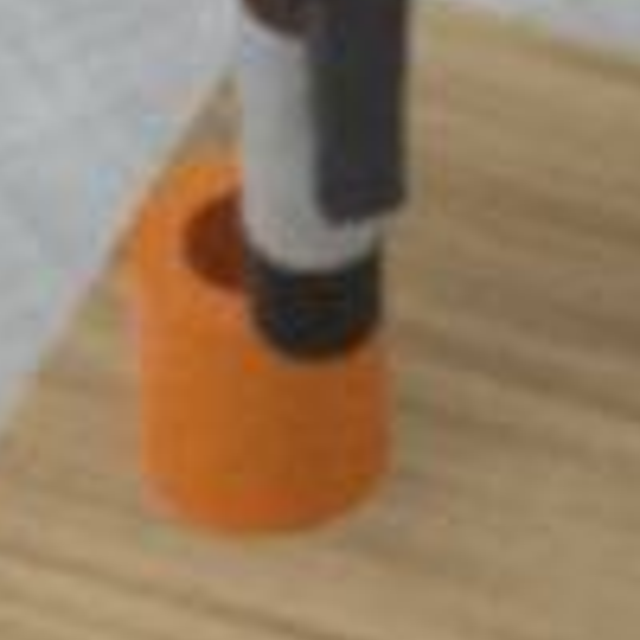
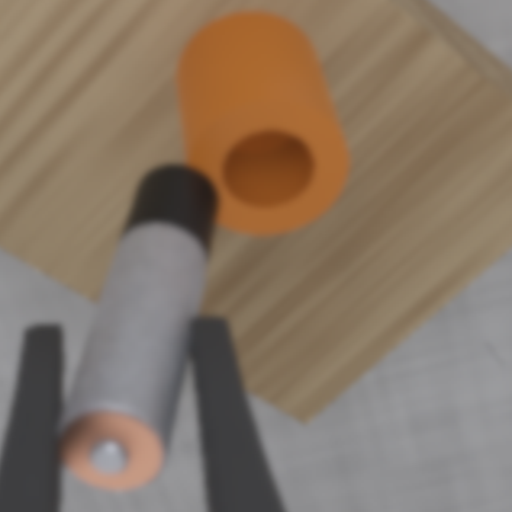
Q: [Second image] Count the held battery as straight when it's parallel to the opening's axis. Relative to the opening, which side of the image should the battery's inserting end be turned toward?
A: Left
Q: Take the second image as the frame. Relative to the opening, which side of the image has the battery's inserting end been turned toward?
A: Right
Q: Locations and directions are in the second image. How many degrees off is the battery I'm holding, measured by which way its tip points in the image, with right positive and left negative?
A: 11°
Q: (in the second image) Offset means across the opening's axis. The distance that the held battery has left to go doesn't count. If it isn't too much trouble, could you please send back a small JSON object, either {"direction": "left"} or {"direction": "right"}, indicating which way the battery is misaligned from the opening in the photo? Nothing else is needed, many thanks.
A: {"direction": "left"}
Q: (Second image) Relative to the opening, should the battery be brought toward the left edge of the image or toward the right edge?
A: It should be brought toward the right edge.
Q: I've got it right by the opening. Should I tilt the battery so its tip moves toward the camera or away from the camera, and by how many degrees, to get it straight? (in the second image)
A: Tip toward the camera, 4°
